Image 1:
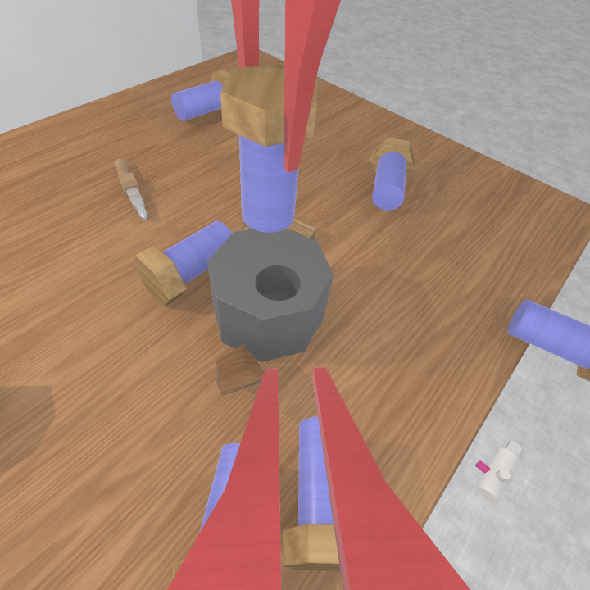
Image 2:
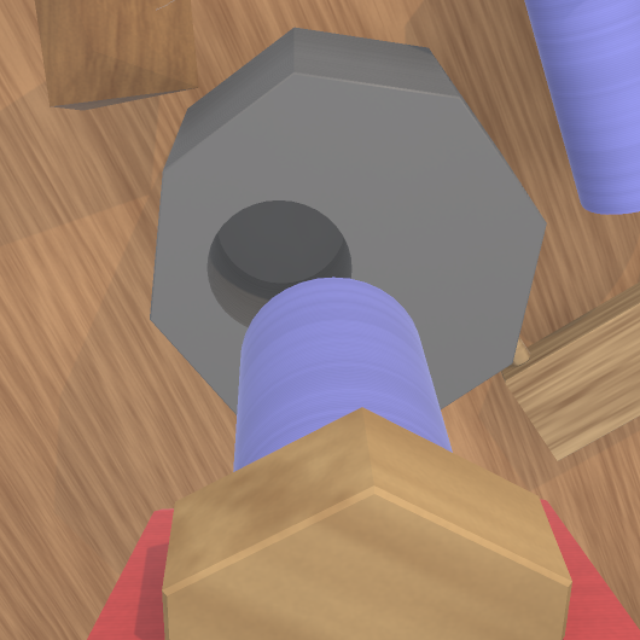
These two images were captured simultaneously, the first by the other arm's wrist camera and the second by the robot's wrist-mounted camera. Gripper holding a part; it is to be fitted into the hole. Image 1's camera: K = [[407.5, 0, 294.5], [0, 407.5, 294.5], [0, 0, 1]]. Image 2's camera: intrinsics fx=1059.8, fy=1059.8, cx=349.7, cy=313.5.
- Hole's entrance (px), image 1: (278, 282)
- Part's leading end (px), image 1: (268, 214)
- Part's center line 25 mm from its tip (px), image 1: (269, 176)
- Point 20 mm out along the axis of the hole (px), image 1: (279, 261)
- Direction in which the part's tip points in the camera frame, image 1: [-0.07, 0.63, 0.77]
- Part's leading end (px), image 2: (331, 361)
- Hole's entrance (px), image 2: (279, 269)
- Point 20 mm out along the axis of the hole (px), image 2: (278, 308)
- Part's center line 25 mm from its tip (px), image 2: (340, 441)
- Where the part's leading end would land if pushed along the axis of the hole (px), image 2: (323, 248)
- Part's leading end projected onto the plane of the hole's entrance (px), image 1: (266, 274)
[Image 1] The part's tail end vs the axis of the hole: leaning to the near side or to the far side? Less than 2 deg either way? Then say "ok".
ok
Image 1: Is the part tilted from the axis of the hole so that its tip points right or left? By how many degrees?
0.2 deg right
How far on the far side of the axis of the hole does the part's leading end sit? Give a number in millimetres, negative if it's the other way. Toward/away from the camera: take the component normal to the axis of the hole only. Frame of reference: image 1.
+6
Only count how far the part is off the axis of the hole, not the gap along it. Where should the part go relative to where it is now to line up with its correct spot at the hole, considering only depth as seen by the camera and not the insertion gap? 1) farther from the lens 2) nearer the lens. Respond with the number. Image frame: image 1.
2
